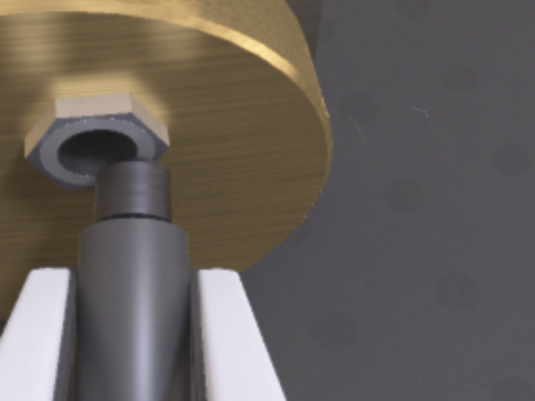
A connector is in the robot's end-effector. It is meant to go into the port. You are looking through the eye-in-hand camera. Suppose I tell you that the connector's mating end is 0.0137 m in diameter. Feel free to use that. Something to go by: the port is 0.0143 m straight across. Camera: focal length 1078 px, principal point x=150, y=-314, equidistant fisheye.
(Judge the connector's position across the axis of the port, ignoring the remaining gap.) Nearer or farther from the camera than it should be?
farther

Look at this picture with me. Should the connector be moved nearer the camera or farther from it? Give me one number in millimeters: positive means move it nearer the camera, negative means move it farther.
+4.1 mm

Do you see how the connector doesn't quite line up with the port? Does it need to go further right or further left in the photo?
It needs to go further left.

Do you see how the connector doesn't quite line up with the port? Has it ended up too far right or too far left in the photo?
It's ended up too far right.

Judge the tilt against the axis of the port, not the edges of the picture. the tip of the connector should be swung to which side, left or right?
left

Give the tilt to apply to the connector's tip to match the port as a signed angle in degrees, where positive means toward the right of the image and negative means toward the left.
-6°

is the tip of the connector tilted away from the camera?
no

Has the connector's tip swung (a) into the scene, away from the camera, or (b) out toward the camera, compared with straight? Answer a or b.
b

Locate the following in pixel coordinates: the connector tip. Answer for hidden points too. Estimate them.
x=134, y=168

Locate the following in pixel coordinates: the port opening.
x=97, y=153

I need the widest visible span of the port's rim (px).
81 px

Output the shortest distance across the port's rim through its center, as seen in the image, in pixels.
47 px

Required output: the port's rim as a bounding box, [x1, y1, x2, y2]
[56, 129, 137, 176]

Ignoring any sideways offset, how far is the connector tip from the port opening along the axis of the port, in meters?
0.0011 m

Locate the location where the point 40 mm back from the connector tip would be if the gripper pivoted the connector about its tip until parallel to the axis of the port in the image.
x=159, y=365

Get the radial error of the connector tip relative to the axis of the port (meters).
0.0074 m
